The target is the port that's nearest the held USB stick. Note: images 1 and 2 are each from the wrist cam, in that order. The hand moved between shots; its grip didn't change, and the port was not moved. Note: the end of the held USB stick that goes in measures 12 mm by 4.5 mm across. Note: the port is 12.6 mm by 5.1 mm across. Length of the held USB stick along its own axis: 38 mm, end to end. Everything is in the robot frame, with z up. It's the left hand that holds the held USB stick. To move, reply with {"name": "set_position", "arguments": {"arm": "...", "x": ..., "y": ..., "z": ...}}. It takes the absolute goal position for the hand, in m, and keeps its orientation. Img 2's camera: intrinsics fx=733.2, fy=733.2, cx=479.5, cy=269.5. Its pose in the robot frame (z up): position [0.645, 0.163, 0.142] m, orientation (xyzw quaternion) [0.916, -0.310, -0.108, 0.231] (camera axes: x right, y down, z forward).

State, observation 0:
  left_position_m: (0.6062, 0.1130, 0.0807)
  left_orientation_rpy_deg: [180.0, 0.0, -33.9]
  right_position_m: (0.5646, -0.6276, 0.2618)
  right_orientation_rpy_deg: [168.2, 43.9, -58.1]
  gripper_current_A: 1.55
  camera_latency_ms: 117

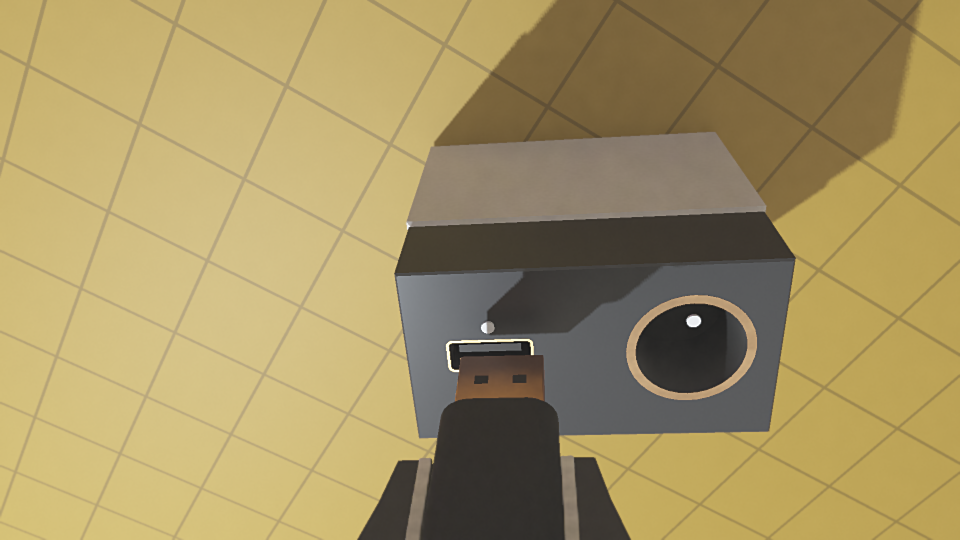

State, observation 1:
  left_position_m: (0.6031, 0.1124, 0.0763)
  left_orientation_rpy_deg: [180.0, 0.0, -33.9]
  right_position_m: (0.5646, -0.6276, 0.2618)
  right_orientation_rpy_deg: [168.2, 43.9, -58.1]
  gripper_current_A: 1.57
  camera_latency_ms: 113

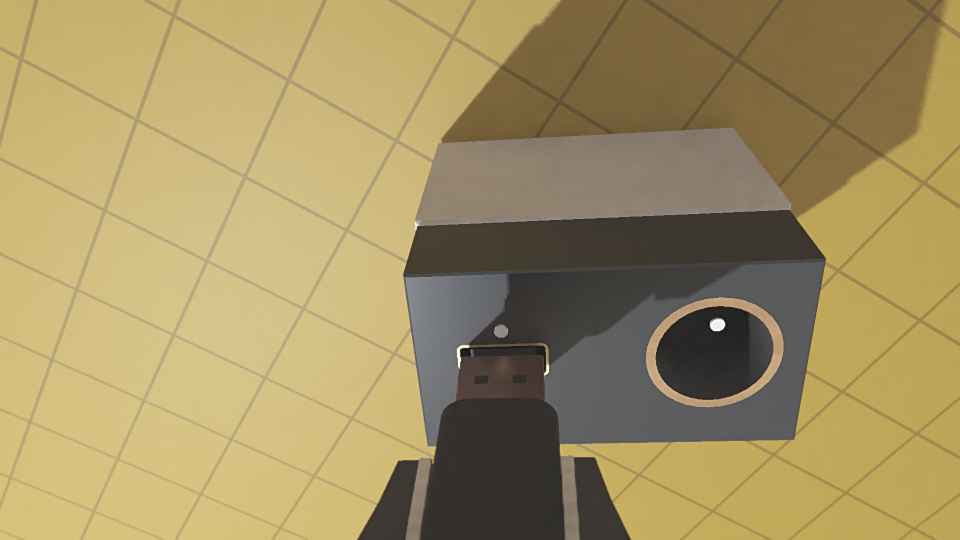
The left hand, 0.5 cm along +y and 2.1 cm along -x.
{"name": "set_position", "arguments": {"arm": "left", "x": 0.5821, "y": 0.1174, "z": 0.0763}}
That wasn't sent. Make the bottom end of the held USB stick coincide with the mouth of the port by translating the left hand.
{"name": "set_position", "arguments": {"arm": "left", "x": 0.6031, "y": 0.1123, "z": 0.0745}}
